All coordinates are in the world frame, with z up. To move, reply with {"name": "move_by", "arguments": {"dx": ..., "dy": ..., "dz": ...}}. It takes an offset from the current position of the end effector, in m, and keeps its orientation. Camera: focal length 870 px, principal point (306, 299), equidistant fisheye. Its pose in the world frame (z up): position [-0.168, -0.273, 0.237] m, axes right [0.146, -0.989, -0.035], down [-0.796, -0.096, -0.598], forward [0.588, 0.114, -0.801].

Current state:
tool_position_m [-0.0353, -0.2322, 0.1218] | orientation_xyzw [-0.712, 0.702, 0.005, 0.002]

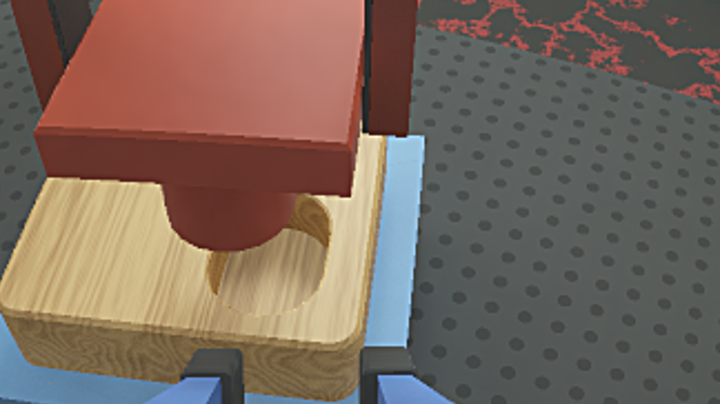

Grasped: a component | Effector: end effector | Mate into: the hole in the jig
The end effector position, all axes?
[-0.0353, -0.2322, 0.1218]

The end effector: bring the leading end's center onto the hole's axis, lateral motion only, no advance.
{"name": "move_by", "arguments": {"dx": 0.0043, "dy": -0.0053, "dz": 0.0000}}
